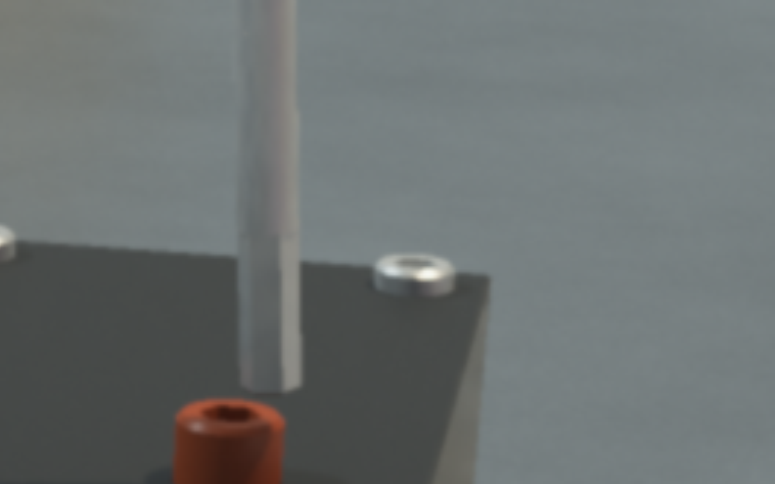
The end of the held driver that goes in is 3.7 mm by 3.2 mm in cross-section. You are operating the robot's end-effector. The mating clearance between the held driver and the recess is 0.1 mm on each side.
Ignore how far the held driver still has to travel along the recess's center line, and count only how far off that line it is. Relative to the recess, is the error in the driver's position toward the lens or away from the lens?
Toward the lens
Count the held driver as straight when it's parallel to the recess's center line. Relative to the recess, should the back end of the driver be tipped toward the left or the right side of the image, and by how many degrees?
Toward the right side, 4.2 degrees
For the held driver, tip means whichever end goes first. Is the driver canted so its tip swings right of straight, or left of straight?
Right
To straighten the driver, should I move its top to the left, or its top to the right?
Top to the right
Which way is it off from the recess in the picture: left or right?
Right
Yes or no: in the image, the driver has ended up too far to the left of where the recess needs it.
No
